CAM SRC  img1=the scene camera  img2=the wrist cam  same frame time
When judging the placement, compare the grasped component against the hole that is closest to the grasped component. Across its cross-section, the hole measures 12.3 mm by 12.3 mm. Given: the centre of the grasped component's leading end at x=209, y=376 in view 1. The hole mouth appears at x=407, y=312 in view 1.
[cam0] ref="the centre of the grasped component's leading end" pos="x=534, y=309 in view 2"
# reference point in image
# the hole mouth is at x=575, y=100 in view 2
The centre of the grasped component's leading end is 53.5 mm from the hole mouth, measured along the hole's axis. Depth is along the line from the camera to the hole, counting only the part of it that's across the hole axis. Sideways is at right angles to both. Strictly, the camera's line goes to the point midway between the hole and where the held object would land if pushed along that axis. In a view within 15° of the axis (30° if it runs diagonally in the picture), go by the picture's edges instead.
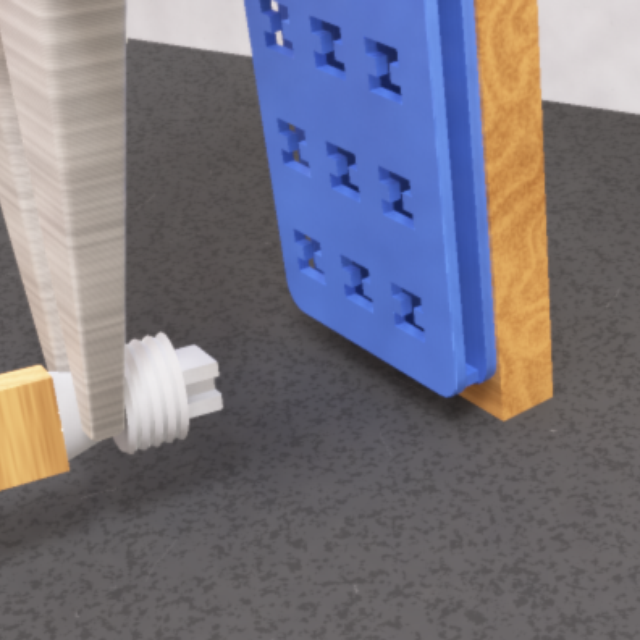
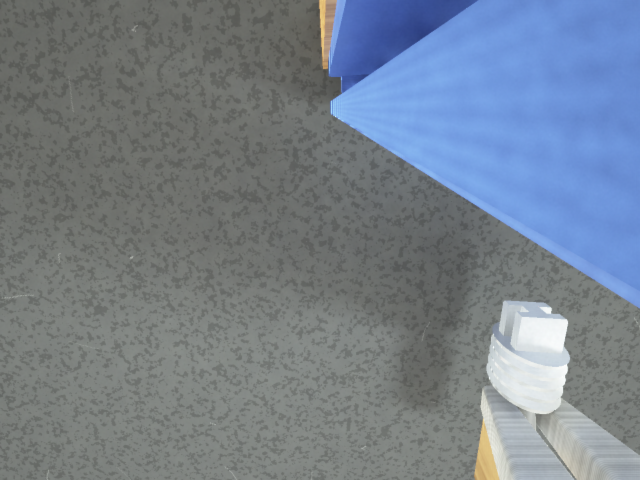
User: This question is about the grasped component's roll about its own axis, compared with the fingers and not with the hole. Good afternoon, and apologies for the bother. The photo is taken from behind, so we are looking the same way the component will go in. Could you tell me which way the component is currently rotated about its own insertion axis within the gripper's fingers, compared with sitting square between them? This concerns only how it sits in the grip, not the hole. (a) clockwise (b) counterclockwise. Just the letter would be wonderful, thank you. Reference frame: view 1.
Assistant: b
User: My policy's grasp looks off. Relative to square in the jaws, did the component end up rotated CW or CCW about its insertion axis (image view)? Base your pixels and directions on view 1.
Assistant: CCW
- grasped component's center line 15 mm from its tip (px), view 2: x=525, y=359
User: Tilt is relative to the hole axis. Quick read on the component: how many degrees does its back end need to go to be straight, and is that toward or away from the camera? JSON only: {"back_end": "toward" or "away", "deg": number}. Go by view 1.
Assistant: {"back_end": "toward", "deg": 2}
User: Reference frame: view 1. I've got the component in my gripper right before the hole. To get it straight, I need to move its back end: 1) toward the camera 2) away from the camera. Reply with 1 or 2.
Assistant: 1
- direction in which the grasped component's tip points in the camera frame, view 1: [0.83, -0.31, 0.46]
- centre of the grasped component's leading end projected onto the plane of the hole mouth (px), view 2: x=561, y=101
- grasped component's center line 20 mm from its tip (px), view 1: x=128, y=398
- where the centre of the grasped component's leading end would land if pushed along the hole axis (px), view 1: x=395, y=296
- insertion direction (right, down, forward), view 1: [0.77, -0.43, 0.47]
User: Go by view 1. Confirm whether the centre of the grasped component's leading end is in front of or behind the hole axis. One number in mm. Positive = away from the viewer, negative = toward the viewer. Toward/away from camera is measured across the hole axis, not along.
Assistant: 2.7
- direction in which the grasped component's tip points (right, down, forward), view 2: [0.04, -0.97, -0.23]
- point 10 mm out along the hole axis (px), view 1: x=375, y=326
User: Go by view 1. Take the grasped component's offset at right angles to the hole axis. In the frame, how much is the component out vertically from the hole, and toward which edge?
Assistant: 4.7 mm, toward the top edge
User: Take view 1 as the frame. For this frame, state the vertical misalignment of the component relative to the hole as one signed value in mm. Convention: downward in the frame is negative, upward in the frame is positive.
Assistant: +4.7 mm
